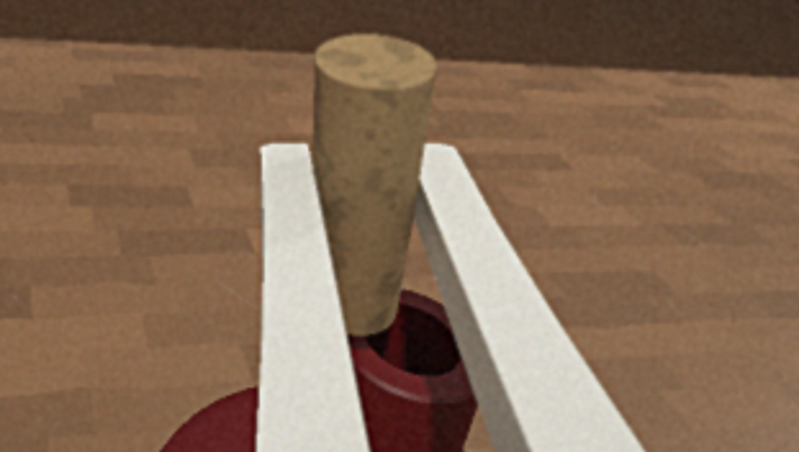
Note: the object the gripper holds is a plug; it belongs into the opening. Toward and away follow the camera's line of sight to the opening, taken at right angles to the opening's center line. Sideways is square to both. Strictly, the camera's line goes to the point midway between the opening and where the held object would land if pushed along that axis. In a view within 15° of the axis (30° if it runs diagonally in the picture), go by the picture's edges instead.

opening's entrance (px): (410, 337)
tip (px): (353, 302)
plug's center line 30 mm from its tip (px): (373, 79)
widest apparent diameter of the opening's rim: 106 px
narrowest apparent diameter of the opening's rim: 63 px
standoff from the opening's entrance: 5 mm
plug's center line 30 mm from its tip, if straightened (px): (413, 75)
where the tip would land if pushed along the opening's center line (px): (345, 332)
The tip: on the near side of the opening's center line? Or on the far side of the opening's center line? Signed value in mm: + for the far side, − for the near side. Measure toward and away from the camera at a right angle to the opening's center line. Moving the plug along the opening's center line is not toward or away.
-3
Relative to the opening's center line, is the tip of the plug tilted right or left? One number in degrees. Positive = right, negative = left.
+7
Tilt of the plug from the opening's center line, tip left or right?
right
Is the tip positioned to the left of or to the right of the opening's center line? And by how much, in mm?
left, 7 mm
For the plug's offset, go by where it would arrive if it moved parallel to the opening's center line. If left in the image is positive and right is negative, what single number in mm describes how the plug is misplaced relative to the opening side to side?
+7 mm
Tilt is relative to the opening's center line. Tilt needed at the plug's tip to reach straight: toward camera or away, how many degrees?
Toward, 6°
